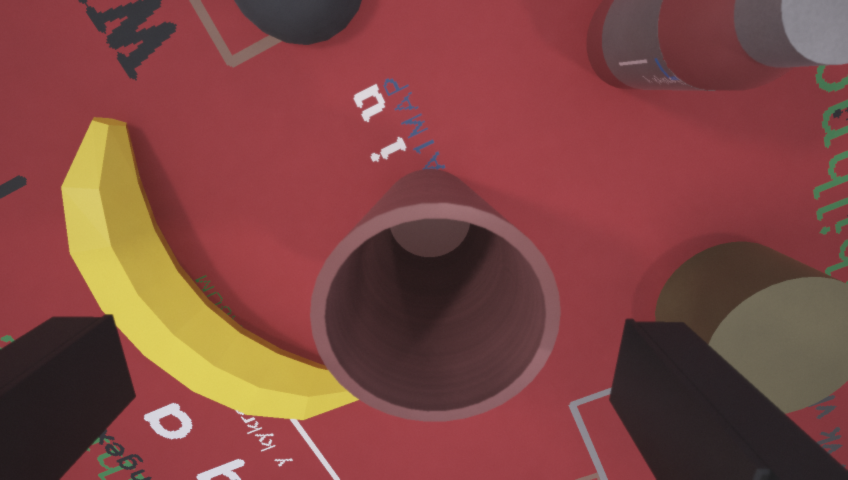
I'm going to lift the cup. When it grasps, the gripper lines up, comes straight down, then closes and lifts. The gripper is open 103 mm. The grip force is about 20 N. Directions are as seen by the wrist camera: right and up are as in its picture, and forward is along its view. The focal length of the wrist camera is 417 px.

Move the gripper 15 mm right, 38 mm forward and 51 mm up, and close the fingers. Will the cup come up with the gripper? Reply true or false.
false

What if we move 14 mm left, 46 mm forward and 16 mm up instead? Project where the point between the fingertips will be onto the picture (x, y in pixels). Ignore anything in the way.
(345, 267)

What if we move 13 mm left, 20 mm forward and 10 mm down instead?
(332, 373)

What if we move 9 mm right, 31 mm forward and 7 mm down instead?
(417, 351)

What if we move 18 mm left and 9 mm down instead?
(286, 398)

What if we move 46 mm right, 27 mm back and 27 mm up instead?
(663, 224)

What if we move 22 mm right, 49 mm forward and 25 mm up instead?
(457, 238)

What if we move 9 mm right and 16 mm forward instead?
(418, 340)
